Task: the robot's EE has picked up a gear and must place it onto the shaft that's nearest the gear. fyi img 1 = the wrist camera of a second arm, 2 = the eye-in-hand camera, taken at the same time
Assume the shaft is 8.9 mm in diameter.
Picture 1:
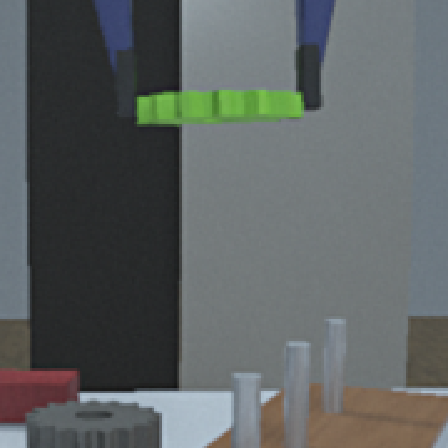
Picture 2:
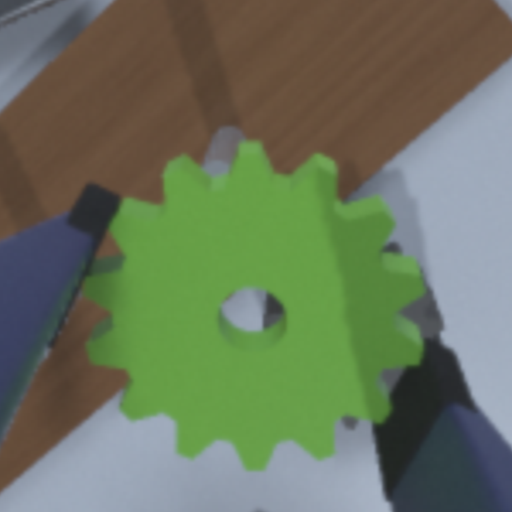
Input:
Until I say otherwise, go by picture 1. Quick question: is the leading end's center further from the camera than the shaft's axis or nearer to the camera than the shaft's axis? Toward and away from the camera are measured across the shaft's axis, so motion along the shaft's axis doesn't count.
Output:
Nearer

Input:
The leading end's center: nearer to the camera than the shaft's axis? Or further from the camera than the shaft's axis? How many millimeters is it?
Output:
Nearer, 7.0 mm

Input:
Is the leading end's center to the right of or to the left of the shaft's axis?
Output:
Left

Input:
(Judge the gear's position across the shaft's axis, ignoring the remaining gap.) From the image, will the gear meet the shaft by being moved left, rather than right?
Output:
No

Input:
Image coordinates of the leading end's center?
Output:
(219, 120)

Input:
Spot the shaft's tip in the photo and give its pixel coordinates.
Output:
(247, 375)

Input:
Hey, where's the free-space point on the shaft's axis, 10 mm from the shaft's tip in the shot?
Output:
(247, 343)

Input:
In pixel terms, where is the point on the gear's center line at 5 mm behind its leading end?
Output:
(218, 103)

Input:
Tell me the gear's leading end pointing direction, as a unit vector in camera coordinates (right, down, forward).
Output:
[0.04, 0.98, 0.21]

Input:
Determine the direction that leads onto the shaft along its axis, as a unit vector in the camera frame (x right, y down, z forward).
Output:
[0.00, 0.97, 0.24]

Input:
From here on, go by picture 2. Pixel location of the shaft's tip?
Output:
(217, 179)

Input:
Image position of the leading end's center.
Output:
(253, 300)

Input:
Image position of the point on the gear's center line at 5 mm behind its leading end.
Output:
(252, 314)

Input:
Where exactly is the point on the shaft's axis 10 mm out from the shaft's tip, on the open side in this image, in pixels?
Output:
(213, 191)

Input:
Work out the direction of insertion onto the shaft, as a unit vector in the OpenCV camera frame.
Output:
[0.09, -0.24, 0.97]

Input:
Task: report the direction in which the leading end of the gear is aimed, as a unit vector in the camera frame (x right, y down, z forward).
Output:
[0.06, -0.28, 0.96]

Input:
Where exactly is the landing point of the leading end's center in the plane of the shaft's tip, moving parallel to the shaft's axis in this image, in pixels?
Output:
(268, 173)

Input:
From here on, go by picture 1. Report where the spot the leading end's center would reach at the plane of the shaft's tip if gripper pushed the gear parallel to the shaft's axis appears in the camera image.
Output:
(217, 380)
